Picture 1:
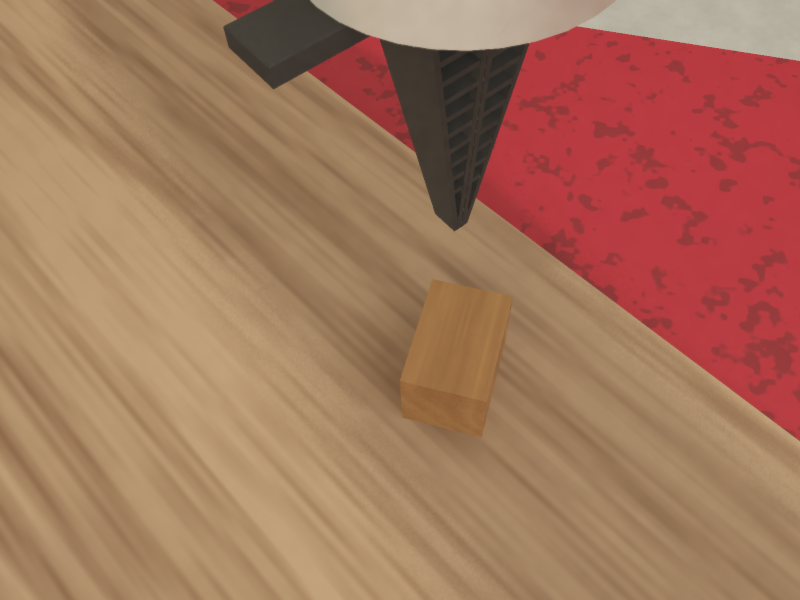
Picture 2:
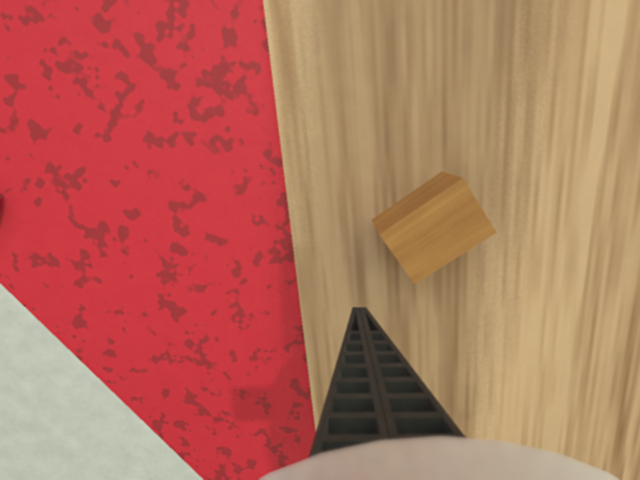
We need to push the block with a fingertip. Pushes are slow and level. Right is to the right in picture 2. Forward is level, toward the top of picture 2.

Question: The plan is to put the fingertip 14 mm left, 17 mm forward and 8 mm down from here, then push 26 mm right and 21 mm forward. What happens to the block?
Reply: It slides, and turns clockwise by about 25° (seen from above).
